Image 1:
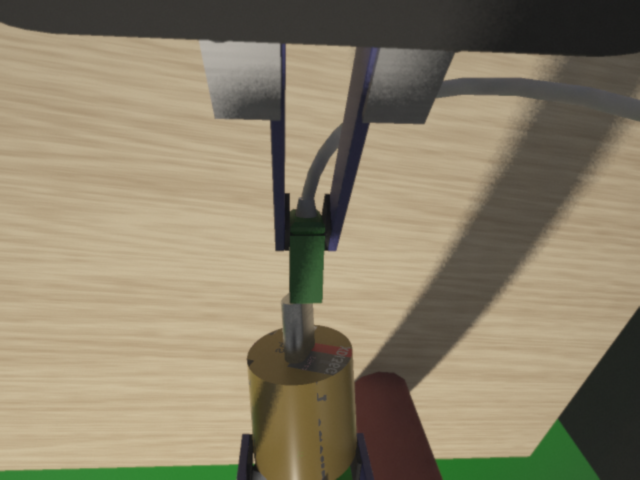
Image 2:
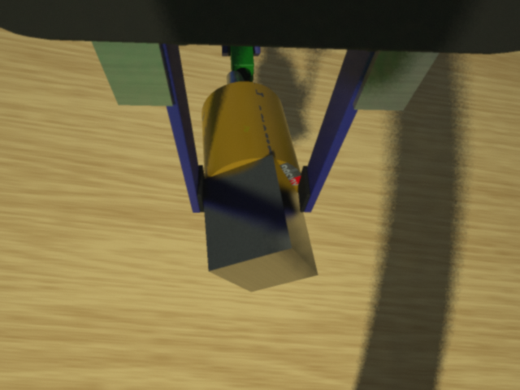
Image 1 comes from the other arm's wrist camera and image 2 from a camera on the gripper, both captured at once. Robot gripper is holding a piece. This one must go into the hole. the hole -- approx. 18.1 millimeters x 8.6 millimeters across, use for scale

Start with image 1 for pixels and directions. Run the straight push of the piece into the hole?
Not yet. Tilt the piece's rear end 4° left, pivoting on its tip. Roll it 25° clockwise, as seen from its rear end. Shift the piece 2.9 mm right. Then guide it straight in.
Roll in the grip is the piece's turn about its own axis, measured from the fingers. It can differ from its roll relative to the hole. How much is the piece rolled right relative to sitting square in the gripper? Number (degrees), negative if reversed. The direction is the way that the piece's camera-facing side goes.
-25
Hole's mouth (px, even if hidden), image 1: x=304, y=291
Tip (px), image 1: x=296, y=294
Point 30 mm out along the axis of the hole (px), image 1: x=303, y=360
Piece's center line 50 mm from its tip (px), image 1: x=303, y=407
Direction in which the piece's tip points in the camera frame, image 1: [-0.04, -0.96, -0.29]
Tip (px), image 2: x=237, y=82
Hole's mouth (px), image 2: x=242, y=80
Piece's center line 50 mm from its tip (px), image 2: x=249, y=156
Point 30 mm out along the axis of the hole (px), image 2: x=245, y=123
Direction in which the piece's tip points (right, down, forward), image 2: [-0.14, -0.85, 0.50]
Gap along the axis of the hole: 1.4 mm
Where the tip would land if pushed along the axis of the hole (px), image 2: x=237, y=80
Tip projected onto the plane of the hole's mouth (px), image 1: x=296, y=291
